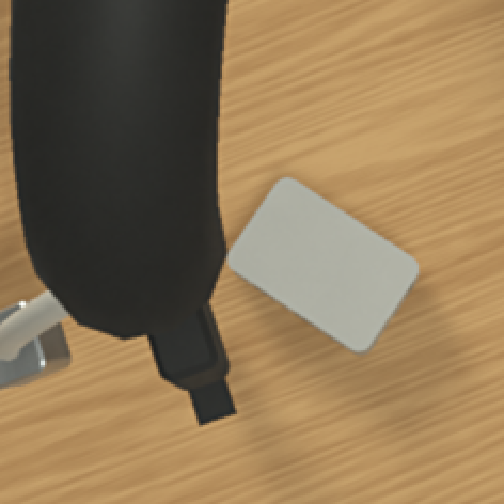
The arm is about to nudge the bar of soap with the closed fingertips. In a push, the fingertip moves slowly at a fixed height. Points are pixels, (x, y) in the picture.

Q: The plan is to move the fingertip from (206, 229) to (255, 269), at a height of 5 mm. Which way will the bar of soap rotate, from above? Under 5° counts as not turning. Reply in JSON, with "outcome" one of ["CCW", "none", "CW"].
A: {"outcome": "CCW"}
